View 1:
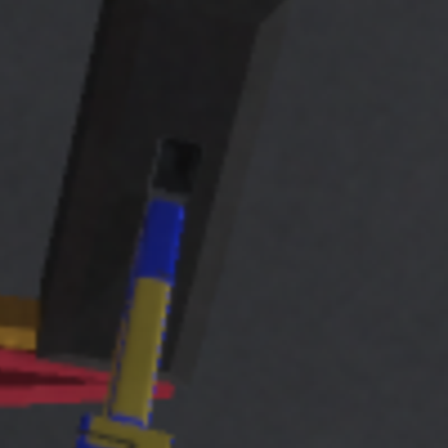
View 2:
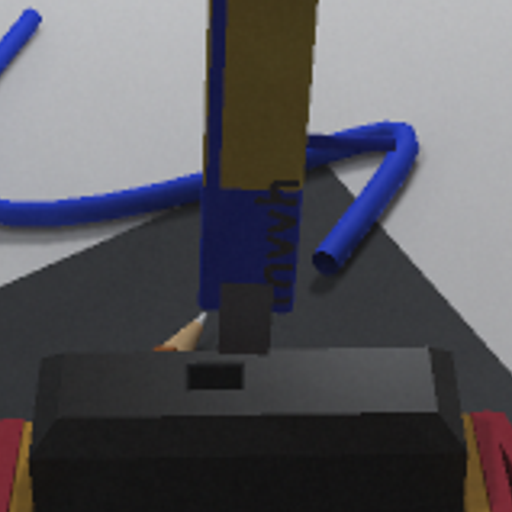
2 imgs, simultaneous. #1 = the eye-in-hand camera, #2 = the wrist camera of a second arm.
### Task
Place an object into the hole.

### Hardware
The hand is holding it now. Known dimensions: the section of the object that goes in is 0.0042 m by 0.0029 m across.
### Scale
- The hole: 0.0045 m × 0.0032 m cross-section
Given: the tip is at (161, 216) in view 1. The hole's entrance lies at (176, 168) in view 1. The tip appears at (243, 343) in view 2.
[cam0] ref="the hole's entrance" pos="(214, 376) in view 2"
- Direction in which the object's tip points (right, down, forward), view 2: [-0.03, 0.70, 0.71]
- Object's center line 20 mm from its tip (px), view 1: (138, 345)
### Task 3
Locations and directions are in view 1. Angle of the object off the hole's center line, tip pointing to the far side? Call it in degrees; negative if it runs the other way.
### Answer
-2
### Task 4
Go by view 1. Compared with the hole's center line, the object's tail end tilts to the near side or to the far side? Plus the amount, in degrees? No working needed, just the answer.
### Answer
2 degrees to the far side
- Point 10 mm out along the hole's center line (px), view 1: (178, 223)
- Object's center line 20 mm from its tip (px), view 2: (254, 142)
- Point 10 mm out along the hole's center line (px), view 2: (211, 278)
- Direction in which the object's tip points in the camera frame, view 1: [0.14, -0.60, 0.79]
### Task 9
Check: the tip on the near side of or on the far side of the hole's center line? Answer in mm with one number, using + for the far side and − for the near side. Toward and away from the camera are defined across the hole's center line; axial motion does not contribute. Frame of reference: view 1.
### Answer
2.2
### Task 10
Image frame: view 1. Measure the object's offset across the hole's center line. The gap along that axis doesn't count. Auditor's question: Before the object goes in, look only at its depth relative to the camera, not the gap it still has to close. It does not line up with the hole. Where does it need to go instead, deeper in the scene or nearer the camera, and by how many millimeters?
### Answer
Nearer the camera, 2.2 mm
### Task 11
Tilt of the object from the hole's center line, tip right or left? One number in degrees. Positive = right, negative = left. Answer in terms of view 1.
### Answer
6
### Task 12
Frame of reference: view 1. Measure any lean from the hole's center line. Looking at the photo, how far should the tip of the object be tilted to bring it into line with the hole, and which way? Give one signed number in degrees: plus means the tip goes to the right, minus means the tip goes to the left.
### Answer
-6°
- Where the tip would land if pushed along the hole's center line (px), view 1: (160, 194)
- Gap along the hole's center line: 4.0 mm
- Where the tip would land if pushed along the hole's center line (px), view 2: (244, 381)
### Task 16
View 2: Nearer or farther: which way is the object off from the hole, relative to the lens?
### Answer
Nearer
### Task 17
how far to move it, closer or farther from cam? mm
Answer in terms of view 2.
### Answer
farther, 0.7 mm
